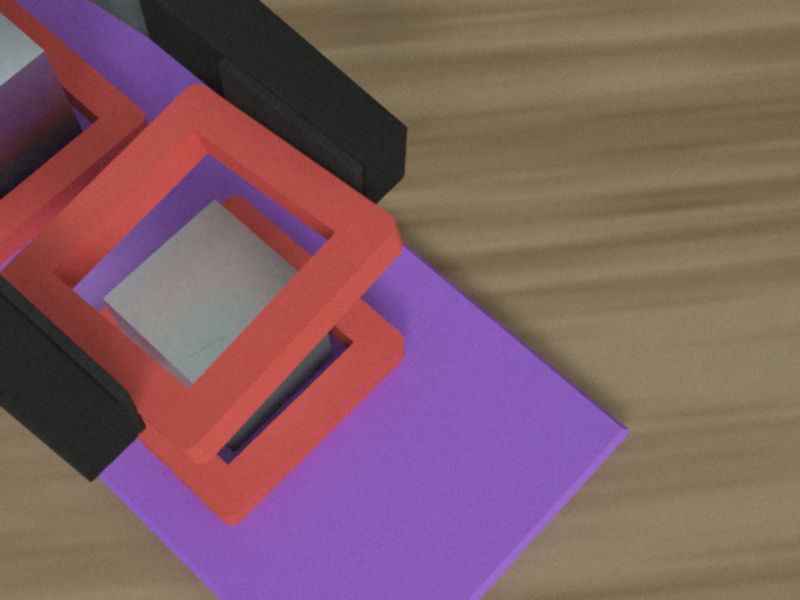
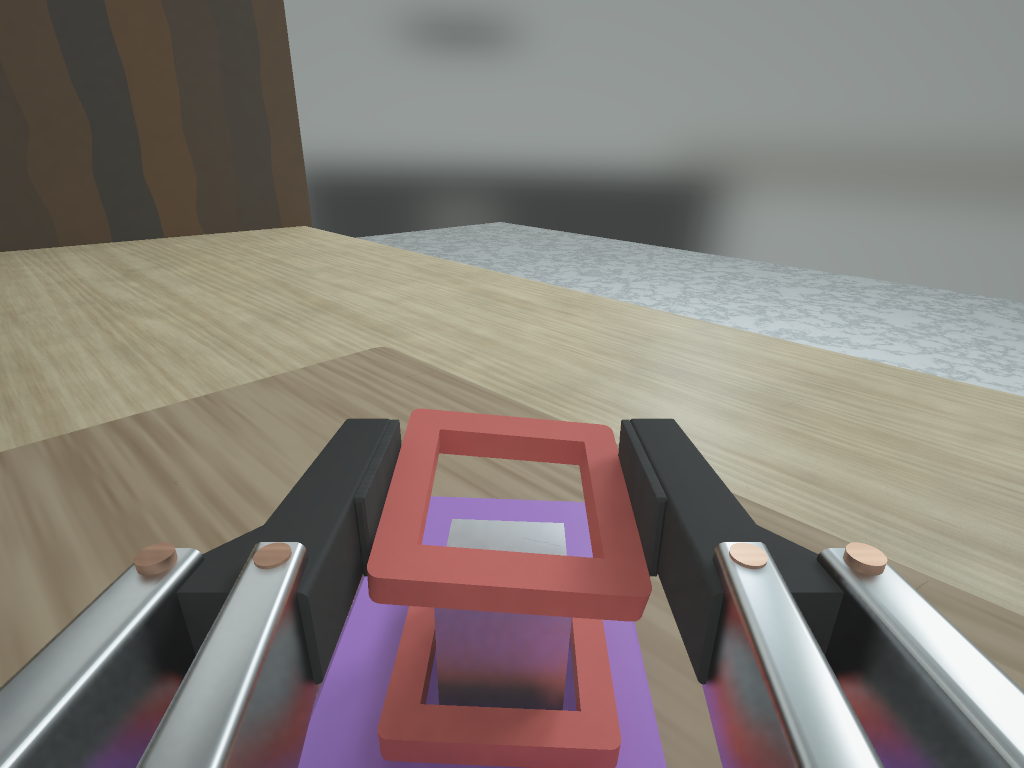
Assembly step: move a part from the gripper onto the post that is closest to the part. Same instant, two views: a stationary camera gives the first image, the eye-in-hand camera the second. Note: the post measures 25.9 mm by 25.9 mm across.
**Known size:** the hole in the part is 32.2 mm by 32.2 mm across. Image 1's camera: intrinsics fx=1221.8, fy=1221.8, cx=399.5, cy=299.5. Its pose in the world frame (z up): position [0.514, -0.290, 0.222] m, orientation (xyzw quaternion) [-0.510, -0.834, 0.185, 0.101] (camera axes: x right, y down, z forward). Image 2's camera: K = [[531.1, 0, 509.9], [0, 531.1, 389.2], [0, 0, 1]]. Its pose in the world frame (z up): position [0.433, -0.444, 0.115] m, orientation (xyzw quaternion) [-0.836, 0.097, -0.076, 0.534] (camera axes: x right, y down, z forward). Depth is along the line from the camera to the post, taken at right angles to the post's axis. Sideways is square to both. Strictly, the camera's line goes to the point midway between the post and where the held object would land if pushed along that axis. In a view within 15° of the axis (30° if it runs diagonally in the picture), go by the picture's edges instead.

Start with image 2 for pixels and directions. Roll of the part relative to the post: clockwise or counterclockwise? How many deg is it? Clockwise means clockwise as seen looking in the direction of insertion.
counterclockwise, 1.8°
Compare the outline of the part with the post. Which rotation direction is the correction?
Clockwise
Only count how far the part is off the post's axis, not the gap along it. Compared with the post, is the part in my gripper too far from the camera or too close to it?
It's too far from the camera.
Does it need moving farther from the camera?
No.
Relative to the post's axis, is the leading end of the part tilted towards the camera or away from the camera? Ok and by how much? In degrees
away, 8.1°
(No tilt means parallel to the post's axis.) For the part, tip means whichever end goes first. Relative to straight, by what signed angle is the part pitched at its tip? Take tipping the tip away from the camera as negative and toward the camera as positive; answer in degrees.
-8.1°
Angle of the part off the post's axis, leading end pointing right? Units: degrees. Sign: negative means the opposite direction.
-4.6
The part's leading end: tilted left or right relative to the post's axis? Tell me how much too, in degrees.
left, 4.6°
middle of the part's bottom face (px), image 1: [205, 272]
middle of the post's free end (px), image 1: [211, 294]
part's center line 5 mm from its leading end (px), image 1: [195, 258]
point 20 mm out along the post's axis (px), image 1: [190, 240]
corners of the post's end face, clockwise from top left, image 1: [102, 298], [214, 199], [320, 290], [207, 397]
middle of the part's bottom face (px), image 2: [508, 511]
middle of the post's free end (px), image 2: [505, 560]
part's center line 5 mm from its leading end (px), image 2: [511, 493]
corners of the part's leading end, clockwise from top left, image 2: [412, 431], [605, 448], [644, 623], [365, 603]
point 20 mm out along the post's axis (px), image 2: [507, 480]
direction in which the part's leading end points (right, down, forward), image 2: [-0.10, 0.84, 0.54]
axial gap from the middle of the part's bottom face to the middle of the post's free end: 11.4 mm
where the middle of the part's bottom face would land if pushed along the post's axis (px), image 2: [507, 554]
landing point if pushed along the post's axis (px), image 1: [216, 302]
